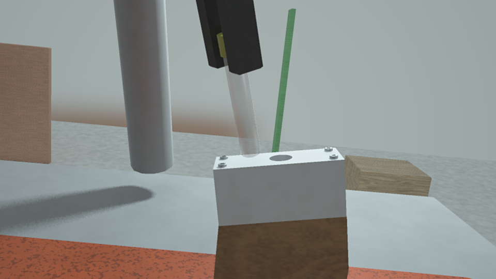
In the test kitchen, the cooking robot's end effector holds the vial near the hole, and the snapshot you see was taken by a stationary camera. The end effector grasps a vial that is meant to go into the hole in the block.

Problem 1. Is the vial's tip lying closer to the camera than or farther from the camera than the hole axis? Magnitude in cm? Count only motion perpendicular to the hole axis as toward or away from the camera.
Can't tell exactly from this view: probably between 1.40 cm closer and 0.30 cm closer. A closer look or another angle would help.

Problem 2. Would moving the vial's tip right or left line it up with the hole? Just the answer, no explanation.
Right

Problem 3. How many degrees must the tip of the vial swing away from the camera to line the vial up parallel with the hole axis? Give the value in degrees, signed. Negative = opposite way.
-11

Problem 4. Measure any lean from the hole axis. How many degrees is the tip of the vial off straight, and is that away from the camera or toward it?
11°, away from the camera

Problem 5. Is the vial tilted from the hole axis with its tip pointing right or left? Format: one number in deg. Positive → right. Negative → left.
4

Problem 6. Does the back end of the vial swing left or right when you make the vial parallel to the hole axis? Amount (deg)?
4° right
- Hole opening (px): (280, 157)
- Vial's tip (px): (250, 153)
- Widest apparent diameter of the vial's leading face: 18 px
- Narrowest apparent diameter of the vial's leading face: 8 px
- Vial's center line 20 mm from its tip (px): (245, 123)
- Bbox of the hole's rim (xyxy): [269, 154, 292, 161]
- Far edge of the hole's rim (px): (280, 154)
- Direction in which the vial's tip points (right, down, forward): [0.16, 0.91, 0.39]
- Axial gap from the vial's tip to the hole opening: 0.74 cm
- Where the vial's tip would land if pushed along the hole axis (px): (251, 165)
